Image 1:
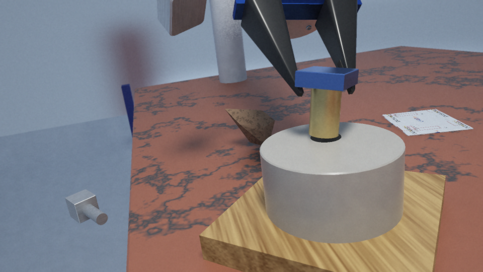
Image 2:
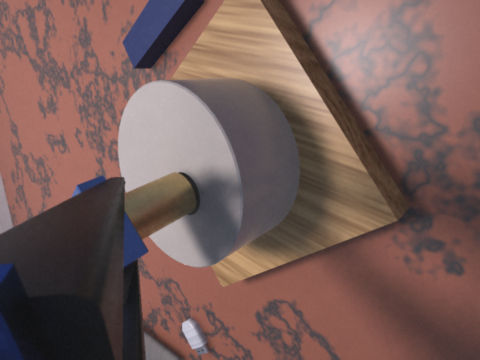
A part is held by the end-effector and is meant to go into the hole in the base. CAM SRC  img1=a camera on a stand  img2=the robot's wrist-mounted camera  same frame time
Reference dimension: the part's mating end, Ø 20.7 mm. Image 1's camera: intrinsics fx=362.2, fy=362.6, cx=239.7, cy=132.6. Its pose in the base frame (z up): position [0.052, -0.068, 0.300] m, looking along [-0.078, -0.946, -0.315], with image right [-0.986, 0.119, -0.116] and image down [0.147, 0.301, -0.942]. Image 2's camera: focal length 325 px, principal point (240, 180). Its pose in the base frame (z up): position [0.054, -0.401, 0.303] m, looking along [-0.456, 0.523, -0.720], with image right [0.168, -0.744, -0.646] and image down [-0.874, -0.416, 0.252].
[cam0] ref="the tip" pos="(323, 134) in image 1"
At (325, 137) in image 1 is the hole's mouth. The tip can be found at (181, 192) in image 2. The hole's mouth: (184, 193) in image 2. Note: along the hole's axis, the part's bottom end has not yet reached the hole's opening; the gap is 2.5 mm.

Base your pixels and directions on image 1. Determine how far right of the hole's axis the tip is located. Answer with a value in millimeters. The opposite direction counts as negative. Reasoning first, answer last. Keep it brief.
Tip at (323, 134), hole at (325, 137)
Gap along the axis ≈ 2.5 mm
Pushed straight in, it lands at (323, 137)
Its miss has a component of 2.1 px left
Scale that way ≈ 1.45 px/mm
Offset = 2.1 / 1.45 = 1.4 mm
Final answer: -1.4
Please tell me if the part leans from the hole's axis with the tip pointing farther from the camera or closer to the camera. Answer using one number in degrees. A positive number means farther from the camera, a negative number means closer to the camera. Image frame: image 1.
-3
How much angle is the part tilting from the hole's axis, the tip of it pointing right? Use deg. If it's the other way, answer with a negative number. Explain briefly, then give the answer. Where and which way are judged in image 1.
Tip at (323, 134)
30 mm back along its center line: (326, 91)
If it were straight, that would be at (321, 92)
The difference has a component of 4.7 px right
At about 1.51 px/mm, that's 4.7 / 1.51 = 3.1 mm
Its rear end leans asin(3.1 / 30) = 6° that way, so its tip points left
Final answer: -6
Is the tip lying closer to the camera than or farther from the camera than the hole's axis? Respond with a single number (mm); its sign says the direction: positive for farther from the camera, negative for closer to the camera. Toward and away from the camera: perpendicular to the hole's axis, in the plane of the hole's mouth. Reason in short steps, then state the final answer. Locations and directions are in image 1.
Image 1: tip at (323, 134), hole at (325, 137)
Image 2: tip at (181, 192), hole at (184, 193)
Let g be the gap along the axis, d the offset away from image 1's camera, and s the offset to the right in image 1
s ≈ -1.5 mm
In image 1 it looks 2.2 mm out along the axis: 0.94 g + 0.34 d = 2.2
In image 2 it looks -1.1 mm across the axis (down is positive): 0.85 d + 0.53 s = -1.1
Solving: g = 2.5 mm, d = -0.4 mm
Final answer: -0.4
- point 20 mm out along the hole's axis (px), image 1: (324, 109)
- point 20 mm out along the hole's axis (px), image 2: (149, 206)
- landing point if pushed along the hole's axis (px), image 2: (185, 191)
